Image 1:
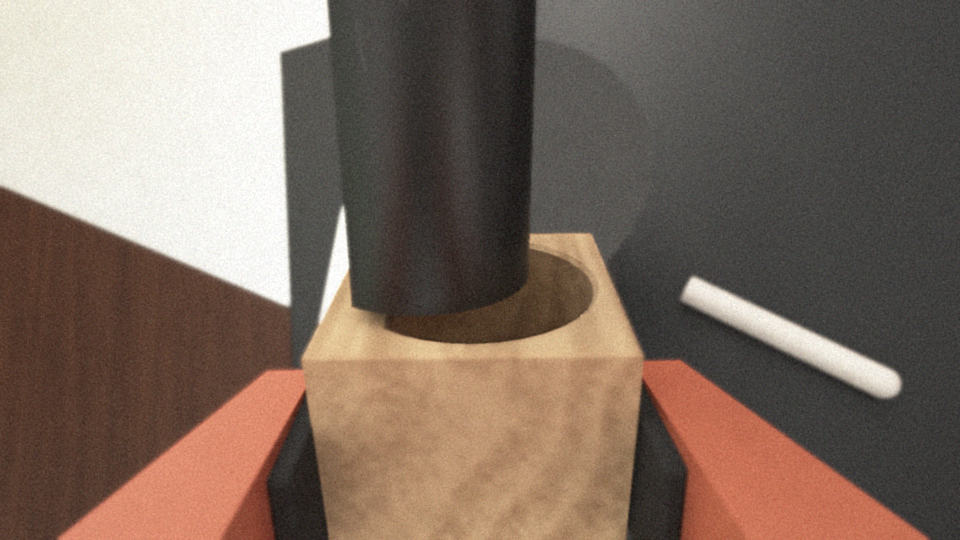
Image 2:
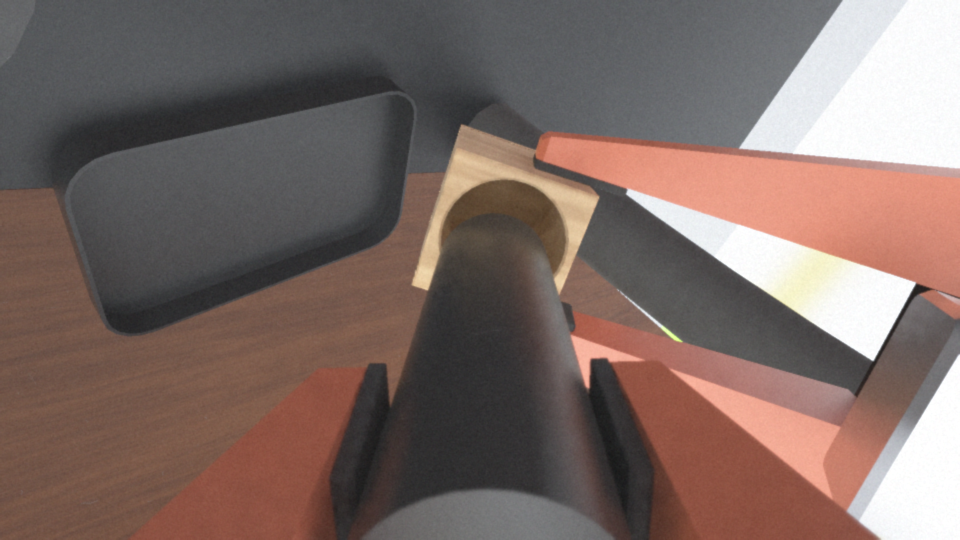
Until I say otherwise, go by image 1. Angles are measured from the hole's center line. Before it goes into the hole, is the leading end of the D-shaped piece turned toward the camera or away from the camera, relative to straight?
toward

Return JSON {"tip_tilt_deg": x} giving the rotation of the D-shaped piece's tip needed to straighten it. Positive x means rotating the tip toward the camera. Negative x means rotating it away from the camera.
{"tip_tilt_deg": -2}

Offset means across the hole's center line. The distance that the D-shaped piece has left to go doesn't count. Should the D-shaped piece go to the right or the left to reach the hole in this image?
The right

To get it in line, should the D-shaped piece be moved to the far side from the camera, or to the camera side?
To the camera side, 0.7 mm.

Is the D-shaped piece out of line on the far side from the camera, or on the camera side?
On the far side from the camera, 0.7 mm.

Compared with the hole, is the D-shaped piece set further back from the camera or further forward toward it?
Further back
